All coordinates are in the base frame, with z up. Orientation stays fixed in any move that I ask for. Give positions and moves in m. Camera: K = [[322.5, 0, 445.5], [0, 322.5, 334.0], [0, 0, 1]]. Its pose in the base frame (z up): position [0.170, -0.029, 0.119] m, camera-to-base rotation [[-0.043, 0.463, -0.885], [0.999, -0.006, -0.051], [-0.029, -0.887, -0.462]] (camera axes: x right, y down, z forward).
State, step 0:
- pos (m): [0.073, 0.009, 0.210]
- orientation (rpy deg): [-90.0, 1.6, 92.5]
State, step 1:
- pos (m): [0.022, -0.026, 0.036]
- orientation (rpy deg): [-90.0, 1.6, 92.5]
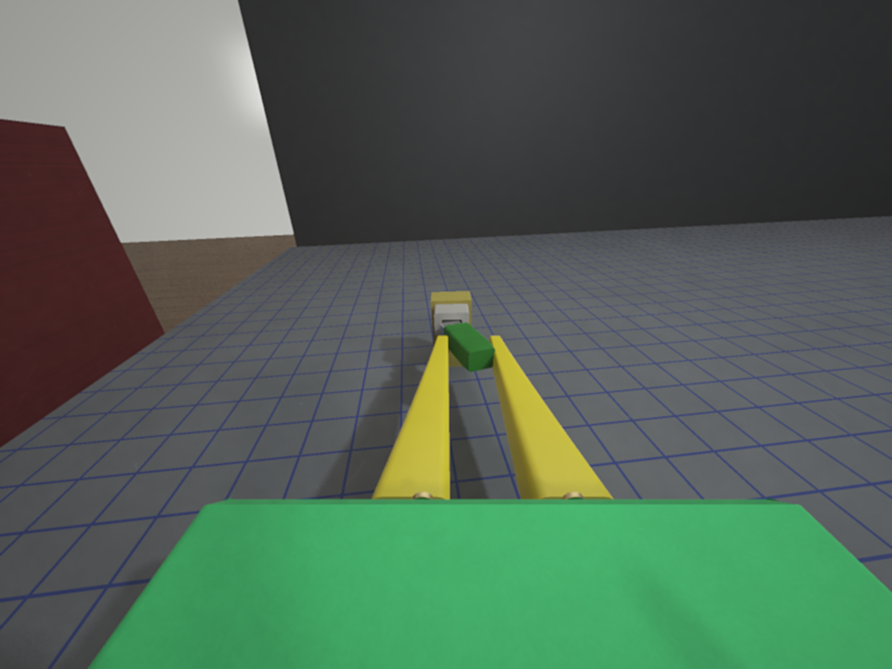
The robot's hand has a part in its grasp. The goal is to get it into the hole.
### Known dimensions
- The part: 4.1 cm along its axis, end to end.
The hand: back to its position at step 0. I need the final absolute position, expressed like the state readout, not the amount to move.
[0.073, 0.009, 0.210]
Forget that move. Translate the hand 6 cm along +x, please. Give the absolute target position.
[0.082, -0.026, 0.036]
